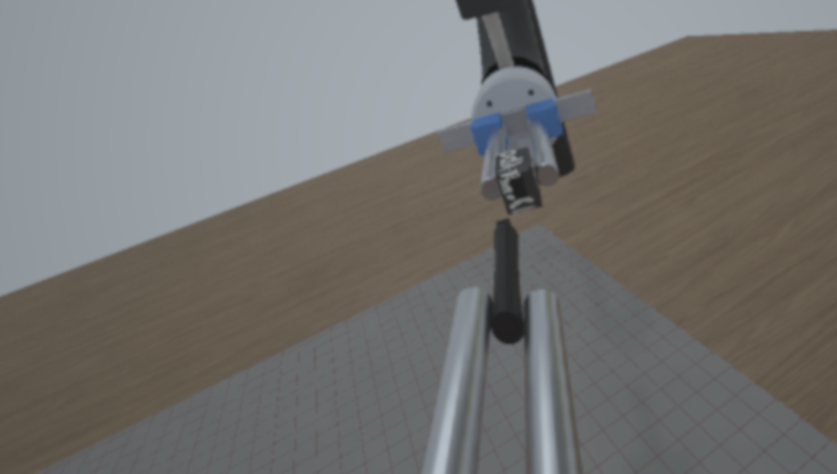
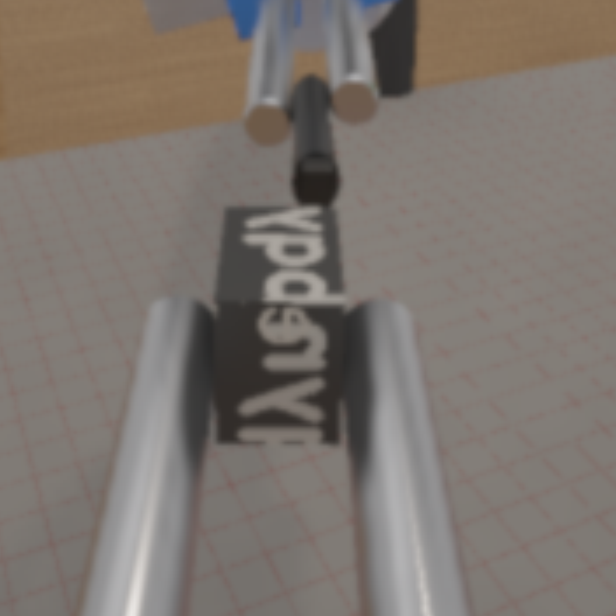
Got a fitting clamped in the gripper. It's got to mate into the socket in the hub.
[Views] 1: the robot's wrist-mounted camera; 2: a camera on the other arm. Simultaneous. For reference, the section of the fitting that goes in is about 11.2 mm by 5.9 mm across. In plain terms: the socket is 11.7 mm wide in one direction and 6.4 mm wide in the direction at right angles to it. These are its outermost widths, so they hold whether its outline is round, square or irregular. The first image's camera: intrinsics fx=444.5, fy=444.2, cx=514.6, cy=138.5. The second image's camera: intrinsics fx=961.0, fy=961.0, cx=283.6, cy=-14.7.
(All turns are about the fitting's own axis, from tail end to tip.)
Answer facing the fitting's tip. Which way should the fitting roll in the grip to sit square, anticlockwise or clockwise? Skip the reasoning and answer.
Anticlockwise
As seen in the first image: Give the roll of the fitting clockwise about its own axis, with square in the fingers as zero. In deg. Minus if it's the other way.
-18
